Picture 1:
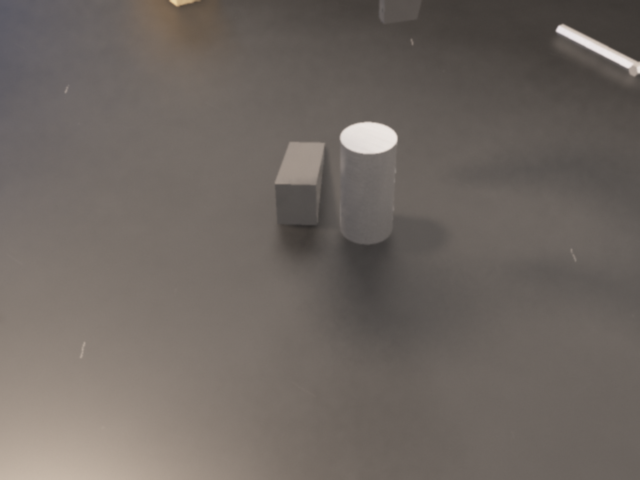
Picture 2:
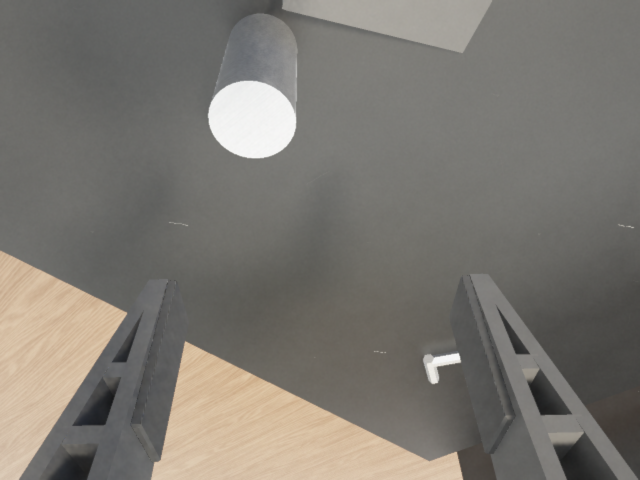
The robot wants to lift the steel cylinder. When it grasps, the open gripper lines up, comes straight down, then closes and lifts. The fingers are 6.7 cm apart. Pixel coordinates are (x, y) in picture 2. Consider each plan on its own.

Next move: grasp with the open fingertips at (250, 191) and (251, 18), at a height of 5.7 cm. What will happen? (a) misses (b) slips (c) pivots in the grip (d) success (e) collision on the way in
d

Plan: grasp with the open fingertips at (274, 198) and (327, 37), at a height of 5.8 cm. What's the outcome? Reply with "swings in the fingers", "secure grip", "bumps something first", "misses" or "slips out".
slips out

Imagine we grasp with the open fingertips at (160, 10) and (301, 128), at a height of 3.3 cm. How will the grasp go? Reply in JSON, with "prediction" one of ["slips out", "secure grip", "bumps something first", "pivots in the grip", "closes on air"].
{"prediction": "secure grip"}
